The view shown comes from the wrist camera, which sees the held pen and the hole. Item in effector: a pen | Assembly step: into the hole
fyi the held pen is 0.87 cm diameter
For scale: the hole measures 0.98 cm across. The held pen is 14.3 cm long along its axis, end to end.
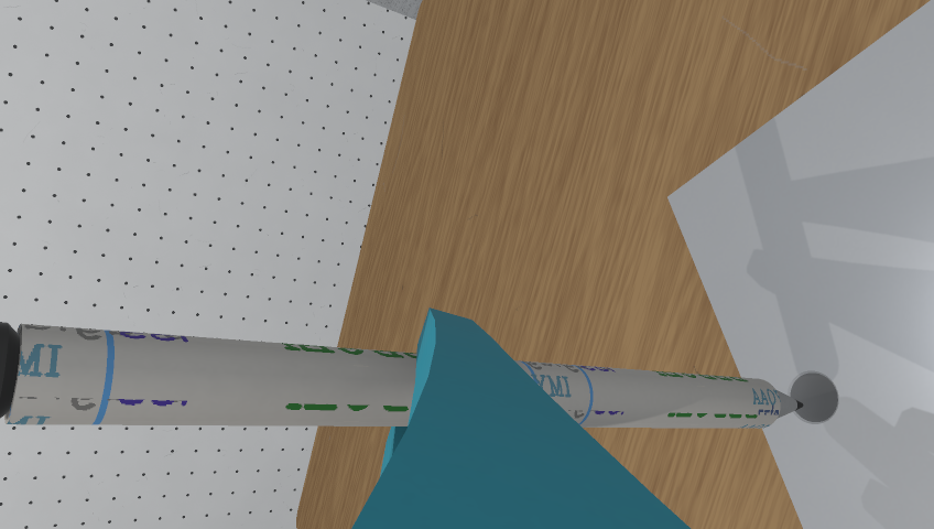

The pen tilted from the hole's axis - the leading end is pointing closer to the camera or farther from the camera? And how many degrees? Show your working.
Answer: If it were straight, the pen would be seen about 29° from end-on
It's seen about 29° from end-on
Its tail end leans 29 - 29 = 0°
Final answer: 0 deg

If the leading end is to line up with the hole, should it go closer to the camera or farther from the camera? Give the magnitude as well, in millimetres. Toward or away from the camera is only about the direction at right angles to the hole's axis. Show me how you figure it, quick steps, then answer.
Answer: Leading end at (801, 405), hole at (812, 397)
Gap along the axis ≈ 9.9 mm
Pushed straight in, it lands at (828, 406)
Its miss has a component of 15.3 px closer to the camera
Scale that way ≈ 4.96 px/mm
Offset = 15.3 / 4.96 = 3.1 mm
Final answer: Farther, 3.1 mm

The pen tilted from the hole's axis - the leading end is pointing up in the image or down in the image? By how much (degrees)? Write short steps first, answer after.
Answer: Leading end at (801, 405)
50 mm back along its center line: (622, 397)
If it were straight, that would be at (622, 397)
The difference has a component of 0.0 px up in the image
At about 6.79 px/mm, that's 0.0 / 6.79 = 0.0 mm
Its tail end leans asin(0.0 / 50) = 0° that way
Final answer: 0 deg

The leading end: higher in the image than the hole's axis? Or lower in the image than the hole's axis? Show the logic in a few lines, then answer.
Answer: Leading end at (801, 405), hole at (812, 397)
Gap along the axis ≈ 9.9 mm
Pushed straight in, it lands at (828, 406)
Its miss has a component of 8.2 px down in the image
Scale that way ≈ 5.11 px/mm
Offset = 8.2 / 5.11 = 1.6 mm
Final answer: Lower

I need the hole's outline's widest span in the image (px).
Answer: 51 px

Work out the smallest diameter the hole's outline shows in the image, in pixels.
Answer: 46 px

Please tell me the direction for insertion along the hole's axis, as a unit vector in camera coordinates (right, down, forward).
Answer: [0.81, 0.14, 0.58]

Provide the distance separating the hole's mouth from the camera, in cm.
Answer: 16.4 cm

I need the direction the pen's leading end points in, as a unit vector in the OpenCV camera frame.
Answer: [0.81, 0.14, 0.58]

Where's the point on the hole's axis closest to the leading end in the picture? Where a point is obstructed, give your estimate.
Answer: (785, 395)
